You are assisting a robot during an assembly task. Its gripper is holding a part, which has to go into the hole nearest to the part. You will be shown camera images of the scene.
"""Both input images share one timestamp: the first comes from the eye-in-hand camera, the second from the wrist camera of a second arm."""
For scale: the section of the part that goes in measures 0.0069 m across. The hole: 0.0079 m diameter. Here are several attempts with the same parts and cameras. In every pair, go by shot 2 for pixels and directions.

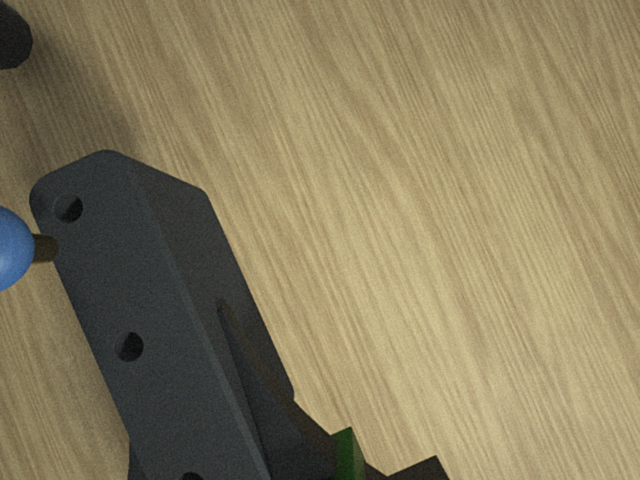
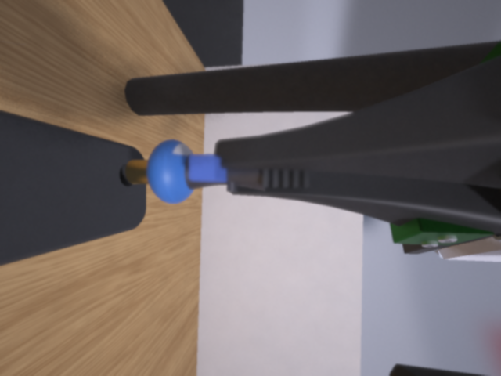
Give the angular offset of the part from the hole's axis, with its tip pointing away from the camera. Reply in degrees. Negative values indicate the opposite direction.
-1
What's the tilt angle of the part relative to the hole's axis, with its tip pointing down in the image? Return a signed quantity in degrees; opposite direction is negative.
-1
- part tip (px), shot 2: [133, 171]
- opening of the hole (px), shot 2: [128, 175]
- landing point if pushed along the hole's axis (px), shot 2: [99, 172]
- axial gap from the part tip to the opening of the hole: 10.8 mm

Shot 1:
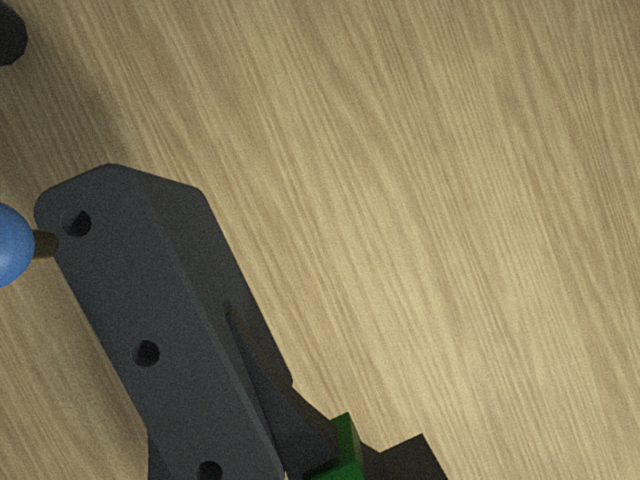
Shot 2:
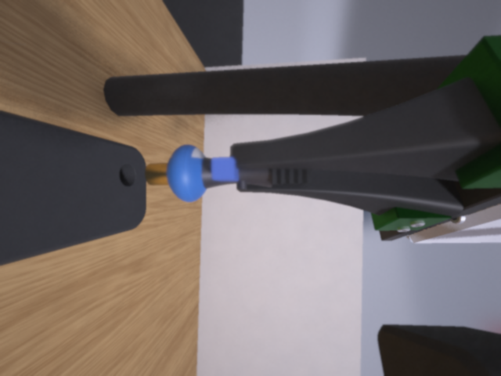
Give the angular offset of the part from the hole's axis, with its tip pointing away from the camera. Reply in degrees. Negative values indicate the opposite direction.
-6
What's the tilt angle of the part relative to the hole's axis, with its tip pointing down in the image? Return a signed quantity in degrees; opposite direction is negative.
1
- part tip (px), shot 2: [150, 174]
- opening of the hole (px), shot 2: [128, 175]
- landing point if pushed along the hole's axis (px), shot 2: [116, 174]
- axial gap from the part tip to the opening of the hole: 12.0 mm

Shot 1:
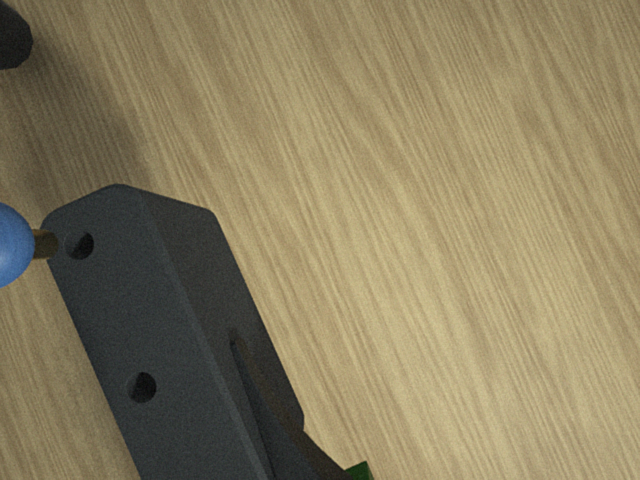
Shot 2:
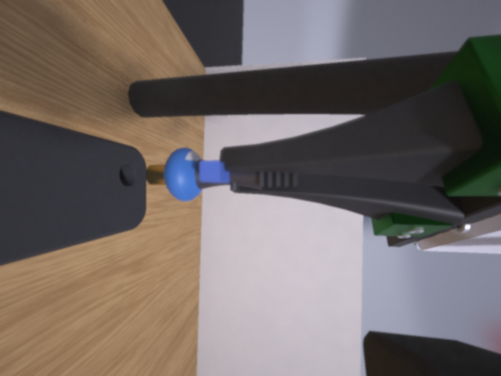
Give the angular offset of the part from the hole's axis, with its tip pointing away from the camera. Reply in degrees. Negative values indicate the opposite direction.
0
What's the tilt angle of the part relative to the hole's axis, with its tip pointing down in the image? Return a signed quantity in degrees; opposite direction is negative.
0
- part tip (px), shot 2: [151, 175]
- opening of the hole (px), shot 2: [128, 175]
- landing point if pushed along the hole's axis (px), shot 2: [128, 175]
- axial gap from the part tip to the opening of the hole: 8.9 mm

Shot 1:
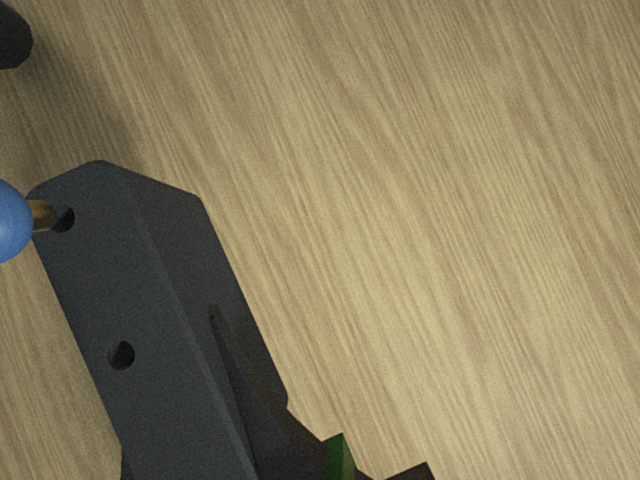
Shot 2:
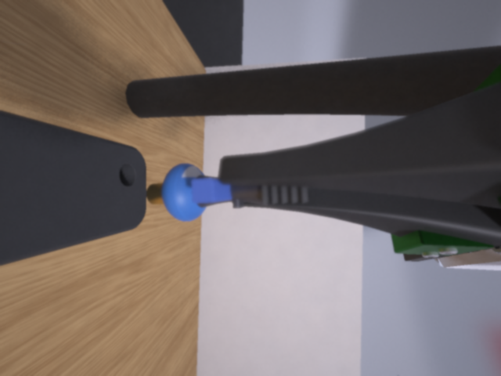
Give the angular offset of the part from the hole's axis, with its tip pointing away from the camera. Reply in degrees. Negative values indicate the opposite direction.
8
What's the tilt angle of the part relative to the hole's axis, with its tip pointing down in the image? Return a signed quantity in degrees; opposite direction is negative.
3
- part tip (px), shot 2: [153, 194]
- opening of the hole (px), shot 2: [128, 175]
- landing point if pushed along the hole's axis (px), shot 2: [120, 194]
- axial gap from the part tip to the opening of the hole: 11.9 mm

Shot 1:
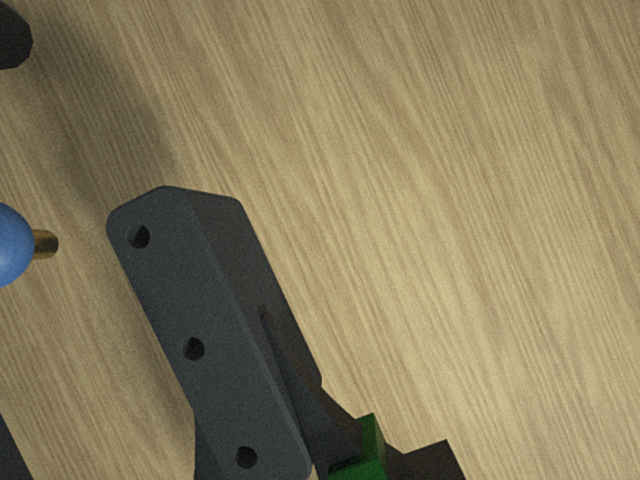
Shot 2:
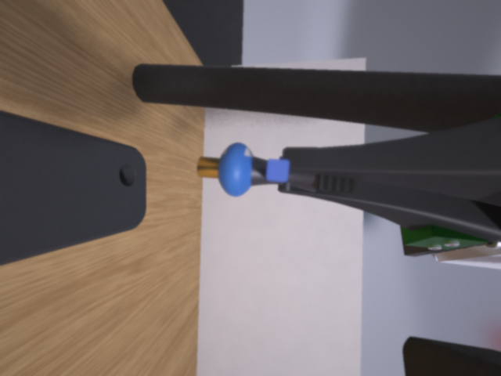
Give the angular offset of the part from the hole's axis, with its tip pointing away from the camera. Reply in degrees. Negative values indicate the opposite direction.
-3
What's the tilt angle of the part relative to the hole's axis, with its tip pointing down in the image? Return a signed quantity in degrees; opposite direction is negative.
-6
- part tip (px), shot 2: [200, 166]
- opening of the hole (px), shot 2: [128, 175]
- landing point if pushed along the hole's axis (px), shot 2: [130, 167]
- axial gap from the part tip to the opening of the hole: 25.9 mm
